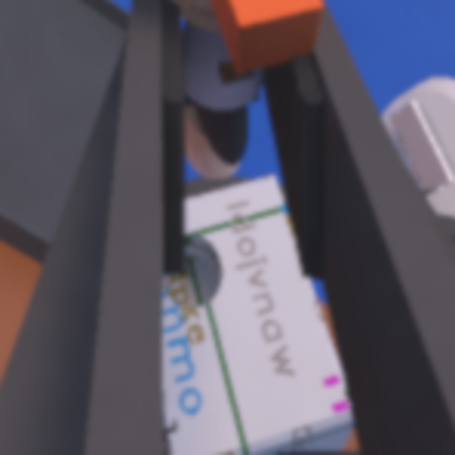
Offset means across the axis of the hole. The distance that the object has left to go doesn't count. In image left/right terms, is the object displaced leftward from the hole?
No
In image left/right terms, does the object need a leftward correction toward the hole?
Yes
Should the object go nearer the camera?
Yes
